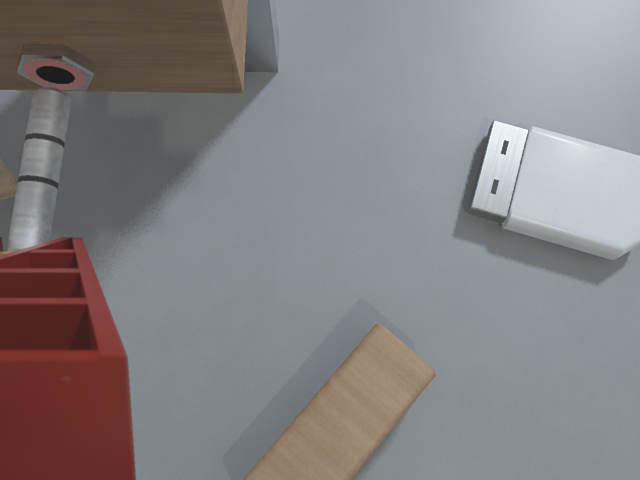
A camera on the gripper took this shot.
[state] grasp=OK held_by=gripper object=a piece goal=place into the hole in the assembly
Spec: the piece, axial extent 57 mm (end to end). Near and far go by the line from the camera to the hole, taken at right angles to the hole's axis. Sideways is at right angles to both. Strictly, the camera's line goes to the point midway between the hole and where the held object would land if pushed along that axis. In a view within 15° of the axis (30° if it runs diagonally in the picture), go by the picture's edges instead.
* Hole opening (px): (55, 75)
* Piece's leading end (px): (53, 92)
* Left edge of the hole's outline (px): (35, 71)
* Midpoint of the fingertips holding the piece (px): (36, 278)
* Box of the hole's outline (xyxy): [35, 65, 75, 84]
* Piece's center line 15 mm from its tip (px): (40, 173)
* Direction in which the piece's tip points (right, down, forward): [0.06, -0.97, 0.23]
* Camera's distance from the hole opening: 13.2 cm
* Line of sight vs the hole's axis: 63.3°
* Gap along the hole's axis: 4.0 mm
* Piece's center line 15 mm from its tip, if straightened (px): (42, 172)
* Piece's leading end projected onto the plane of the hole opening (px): (55, 72)
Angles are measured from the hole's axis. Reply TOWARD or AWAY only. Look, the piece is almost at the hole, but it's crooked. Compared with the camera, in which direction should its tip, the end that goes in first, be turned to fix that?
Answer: AWAY
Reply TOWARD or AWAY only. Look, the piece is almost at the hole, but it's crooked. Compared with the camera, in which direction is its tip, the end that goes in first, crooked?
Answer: TOWARD
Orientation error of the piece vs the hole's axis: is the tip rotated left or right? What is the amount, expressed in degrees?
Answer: Right, 1.3°
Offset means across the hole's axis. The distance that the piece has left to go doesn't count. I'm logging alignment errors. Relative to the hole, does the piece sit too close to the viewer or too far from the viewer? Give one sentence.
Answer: It sits too close to the viewer.
